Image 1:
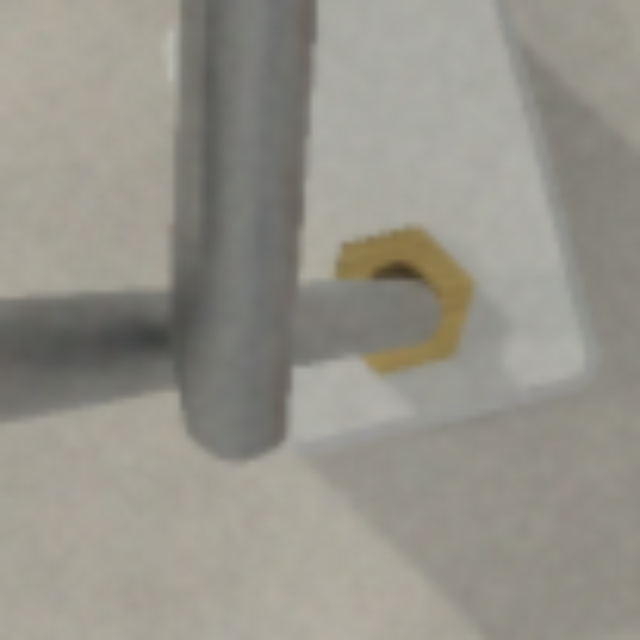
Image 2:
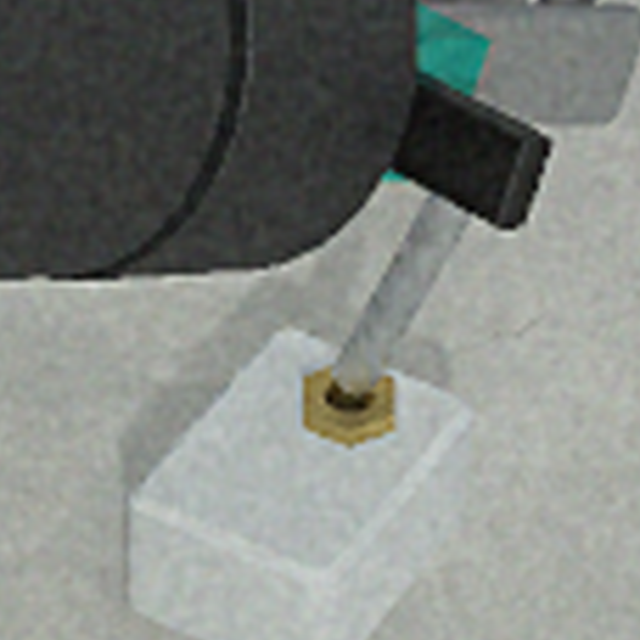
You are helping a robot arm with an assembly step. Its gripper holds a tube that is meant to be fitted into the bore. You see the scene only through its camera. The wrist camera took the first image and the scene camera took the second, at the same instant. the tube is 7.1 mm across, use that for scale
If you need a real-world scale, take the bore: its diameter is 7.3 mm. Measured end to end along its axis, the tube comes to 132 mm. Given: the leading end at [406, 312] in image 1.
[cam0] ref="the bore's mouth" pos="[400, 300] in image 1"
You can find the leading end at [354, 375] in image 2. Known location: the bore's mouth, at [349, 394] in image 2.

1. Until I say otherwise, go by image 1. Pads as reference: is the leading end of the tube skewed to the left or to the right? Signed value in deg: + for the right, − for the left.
25
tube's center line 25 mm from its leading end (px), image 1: [341, 319]
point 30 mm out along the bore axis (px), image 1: [437, 305]
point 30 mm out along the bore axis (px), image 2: [359, 246]
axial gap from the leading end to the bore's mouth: 3.1 mm
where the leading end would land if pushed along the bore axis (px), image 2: [353, 390]
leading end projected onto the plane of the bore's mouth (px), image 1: [402, 312]
